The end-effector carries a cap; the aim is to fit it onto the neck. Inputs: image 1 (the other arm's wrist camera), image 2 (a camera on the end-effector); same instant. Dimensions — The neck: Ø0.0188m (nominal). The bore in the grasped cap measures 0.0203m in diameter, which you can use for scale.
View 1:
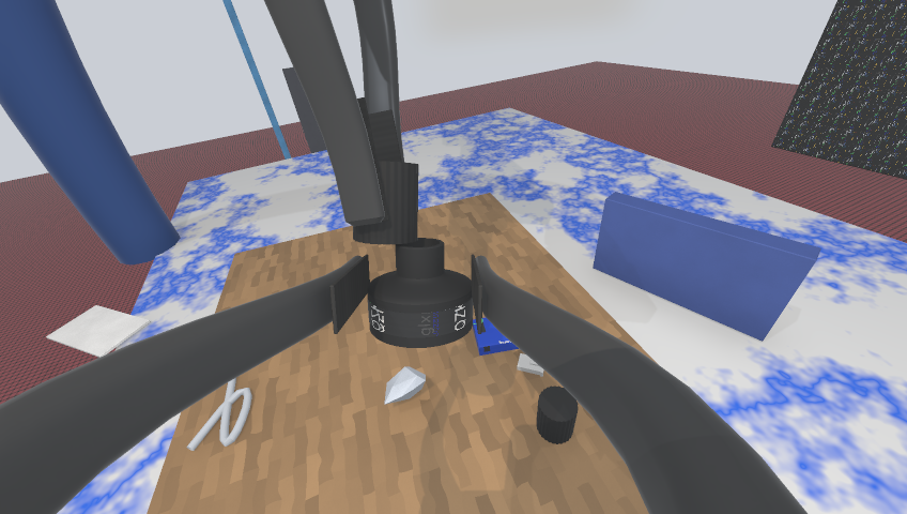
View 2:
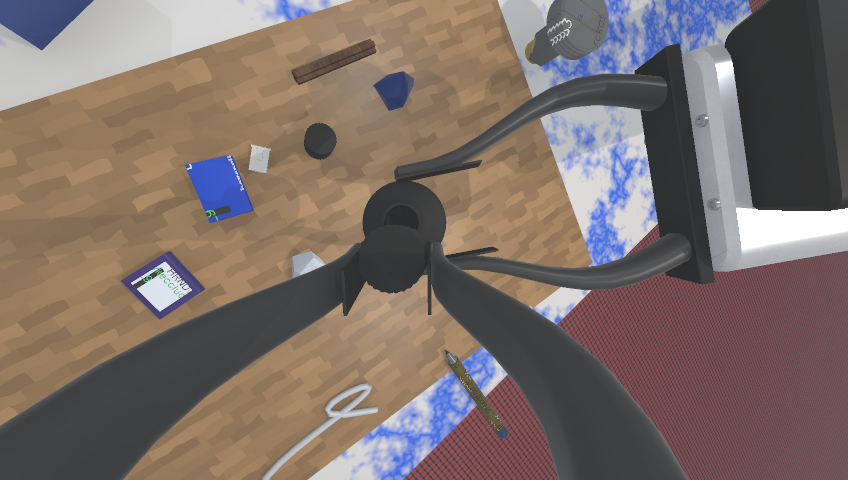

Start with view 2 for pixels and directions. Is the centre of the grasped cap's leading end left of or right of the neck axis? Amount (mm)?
Right, 0.4 mm
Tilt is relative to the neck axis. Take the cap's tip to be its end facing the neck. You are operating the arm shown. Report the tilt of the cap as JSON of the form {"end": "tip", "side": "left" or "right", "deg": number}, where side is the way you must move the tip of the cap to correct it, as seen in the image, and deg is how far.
{"end": "tip", "side": "left", "deg": 3}
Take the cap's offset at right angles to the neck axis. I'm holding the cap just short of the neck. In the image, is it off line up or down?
down
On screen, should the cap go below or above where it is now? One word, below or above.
above
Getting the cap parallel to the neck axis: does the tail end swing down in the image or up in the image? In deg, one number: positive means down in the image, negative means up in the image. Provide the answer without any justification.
1
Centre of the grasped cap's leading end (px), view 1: [385, 239]
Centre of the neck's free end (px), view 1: [419, 242]
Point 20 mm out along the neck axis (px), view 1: [418, 189]
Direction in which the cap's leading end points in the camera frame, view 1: [-0.04, 0.98, 0.20]
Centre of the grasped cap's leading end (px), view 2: [402, 253]
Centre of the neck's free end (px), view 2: [401, 222]
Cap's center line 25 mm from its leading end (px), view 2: [392, 258]
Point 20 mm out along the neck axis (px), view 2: [396, 223]
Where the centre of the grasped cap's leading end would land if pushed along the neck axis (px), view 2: [402, 253]
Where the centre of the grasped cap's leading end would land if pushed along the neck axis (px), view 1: [386, 241]
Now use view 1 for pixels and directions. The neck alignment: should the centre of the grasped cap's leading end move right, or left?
Right
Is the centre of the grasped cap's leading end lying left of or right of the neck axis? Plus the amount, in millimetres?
Left, 12.9 mm
